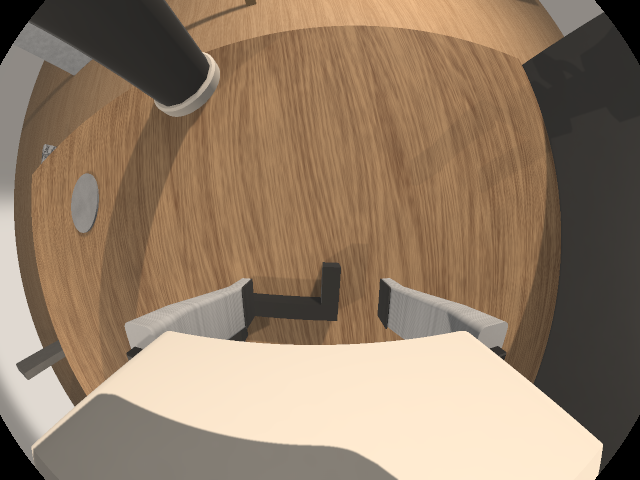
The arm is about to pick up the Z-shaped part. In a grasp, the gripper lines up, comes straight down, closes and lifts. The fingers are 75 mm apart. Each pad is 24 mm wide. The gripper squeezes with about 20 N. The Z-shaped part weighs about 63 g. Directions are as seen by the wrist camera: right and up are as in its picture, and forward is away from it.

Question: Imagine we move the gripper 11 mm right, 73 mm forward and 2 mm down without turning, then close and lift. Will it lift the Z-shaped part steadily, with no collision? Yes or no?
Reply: No

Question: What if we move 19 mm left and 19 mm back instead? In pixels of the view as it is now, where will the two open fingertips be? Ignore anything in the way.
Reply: [212, 303] and [352, 308]

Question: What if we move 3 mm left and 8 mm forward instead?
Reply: [252, 294] and [371, 294]

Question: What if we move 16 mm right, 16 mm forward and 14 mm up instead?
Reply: [284, 271] and [396, 270]

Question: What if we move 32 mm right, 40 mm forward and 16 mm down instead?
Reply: [310, 305] and [403, 302]

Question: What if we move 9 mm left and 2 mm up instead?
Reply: [240, 293] and [365, 294]

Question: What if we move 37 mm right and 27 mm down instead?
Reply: [315, 340] and [428, 332]

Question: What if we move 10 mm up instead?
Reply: [253, 281] and [379, 281]

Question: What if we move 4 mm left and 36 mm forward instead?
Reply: [262, 285] and [361, 285]
